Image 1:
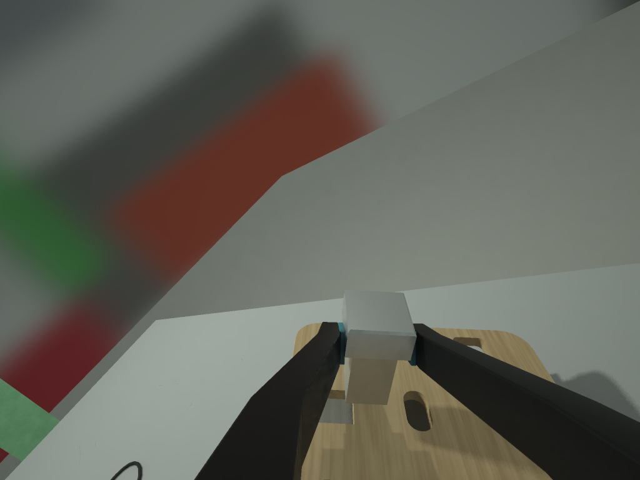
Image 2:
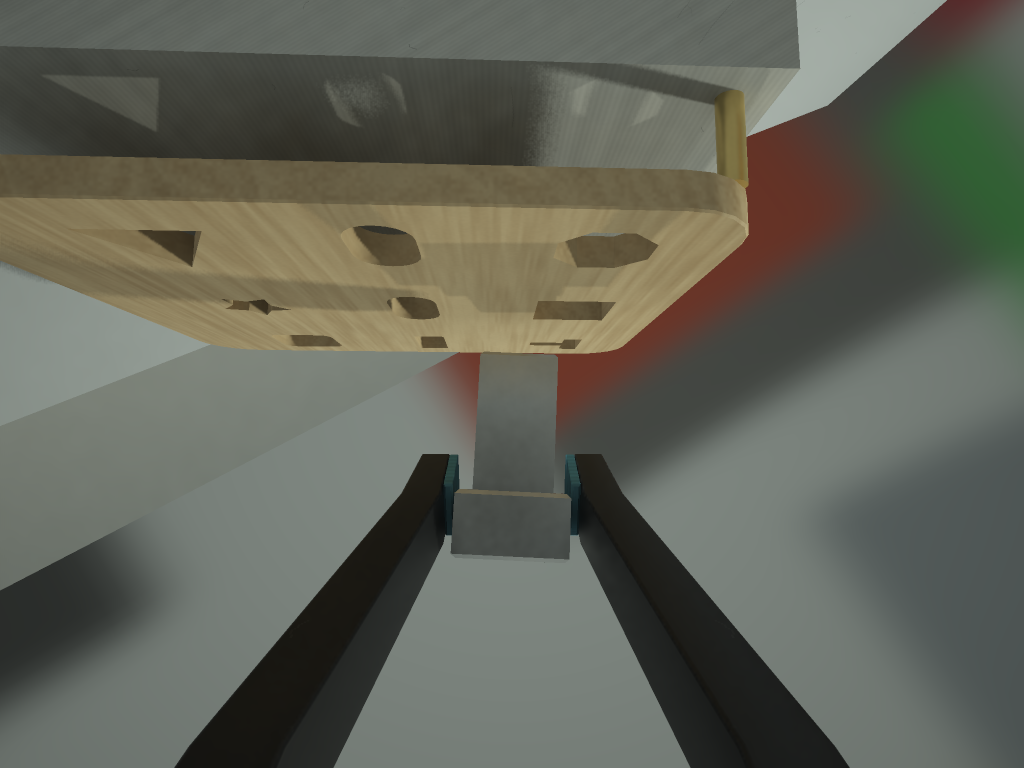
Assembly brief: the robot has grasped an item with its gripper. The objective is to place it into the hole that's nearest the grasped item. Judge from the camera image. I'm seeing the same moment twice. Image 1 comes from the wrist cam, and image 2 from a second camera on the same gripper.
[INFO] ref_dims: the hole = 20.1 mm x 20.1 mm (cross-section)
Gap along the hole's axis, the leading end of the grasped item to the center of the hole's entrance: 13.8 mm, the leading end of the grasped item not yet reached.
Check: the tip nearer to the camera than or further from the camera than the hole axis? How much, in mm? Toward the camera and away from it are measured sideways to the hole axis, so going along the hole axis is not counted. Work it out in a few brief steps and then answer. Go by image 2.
Image 2: tip at (518, 360), hole at (572, 311)
Image 1: tip at (364, 387), hole at (334, 405)
Let g be the gap along the axis, d the offset away from image 2's camera, and s the offset to the right in image 2
s ≈ -14.4 mm
In image 2 it looks 13.0 mm out along the axis: 0.97 g + 0.25 d + 0.01 s = 13.0
In image 1 it looks 9.4 mm out along the axis: 0.62 g + 0.77 d - 0.1 s = 9.4
Solving: g = 13.7 mm, d = -0.7 mm
Answer: 0.7 mm nearer
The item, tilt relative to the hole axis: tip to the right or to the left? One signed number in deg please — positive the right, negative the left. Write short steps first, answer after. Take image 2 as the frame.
Tip at (518, 360)
50 mm back along its center line: (510, 552)
If it were straight, that would be at (518, 551)
The difference has a component of 7.5 px to the left
At about 3.89 px/mm, that's 7.5 / 3.89 = 1.9 mm
Its rear end leans asin(1.9 / 50) = 2° that way, so its tip points to the right
Answer: 2
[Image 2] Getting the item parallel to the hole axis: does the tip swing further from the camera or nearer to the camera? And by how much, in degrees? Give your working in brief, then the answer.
Tip at (518, 360)
50 mm back along its center line: (510, 552)
If it were straight, that would be at (518, 551)
The difference has a component of 1.7 px nearer to the camera
At about 0.64 px/mm, that's 1.7 / 0.64 = 2.7 mm
Its rear end leans asin(2.7 / 50) = 3° that way, so its tip points further from the camera
Answer: 3° nearer
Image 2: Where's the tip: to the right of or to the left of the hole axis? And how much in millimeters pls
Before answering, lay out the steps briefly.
Tip at (518, 360), hole at (572, 311)
Gap along the axis ≈ 13.8 mm
Pushed straight in, it lands at (519, 310)
Its miss has a component of 52.9 px to the left
Scale that way ≈ 3.67 px/mm
Offset = 52.9 / 3.67 = 14.4 mm
Answer: 14.4 mm left
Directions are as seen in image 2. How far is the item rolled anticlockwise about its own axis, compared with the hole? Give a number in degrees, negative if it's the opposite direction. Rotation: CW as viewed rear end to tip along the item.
2
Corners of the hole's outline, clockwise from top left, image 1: (315, 389), (352, 390), (354, 424), (313, 422)
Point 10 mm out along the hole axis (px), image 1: (334, 392)
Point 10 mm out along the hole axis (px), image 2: (572, 347)
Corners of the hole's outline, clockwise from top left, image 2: (538, 300), (616, 302), (601, 320), (532, 319)
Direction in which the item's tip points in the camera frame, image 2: [0.05, -0.98, 0.18]
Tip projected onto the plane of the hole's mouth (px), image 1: (362, 406)
